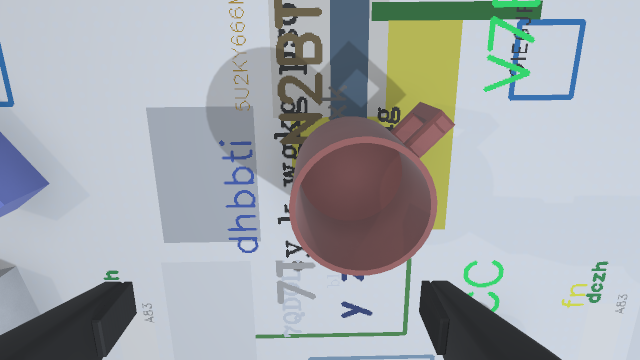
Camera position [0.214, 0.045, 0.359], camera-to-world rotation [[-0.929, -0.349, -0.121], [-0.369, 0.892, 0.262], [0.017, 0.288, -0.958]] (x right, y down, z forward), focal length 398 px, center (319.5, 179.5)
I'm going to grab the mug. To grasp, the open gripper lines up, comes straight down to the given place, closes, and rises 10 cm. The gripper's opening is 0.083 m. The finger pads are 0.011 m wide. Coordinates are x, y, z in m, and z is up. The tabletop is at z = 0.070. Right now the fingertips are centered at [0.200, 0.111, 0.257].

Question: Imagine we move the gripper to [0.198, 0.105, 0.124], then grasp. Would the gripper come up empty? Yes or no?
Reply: No

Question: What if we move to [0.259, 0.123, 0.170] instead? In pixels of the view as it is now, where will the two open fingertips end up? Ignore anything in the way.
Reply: [85, 178] and [255, 178]

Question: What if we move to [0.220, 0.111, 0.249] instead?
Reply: [79, 261] and [353, 260]
